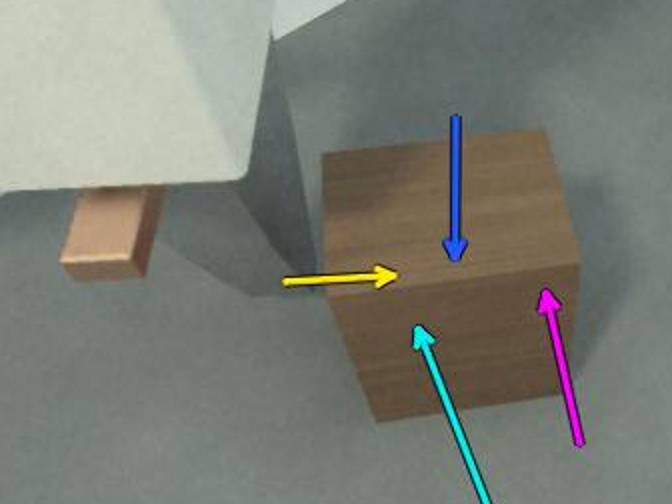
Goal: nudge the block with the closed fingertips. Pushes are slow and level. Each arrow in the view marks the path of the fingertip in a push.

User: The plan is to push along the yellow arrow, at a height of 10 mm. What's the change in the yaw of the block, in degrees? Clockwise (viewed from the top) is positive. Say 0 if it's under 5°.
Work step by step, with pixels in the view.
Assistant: The push goes from (285, 281) to (393, 275).
In the view, it goes mostly right.
The center of mass is at (455, 285). Projected to the push's height, it's at (461, 327).
The push's line passes above the center of mass.
Pushing right, above the center of mass, turns it clockwise.
Answer: 6
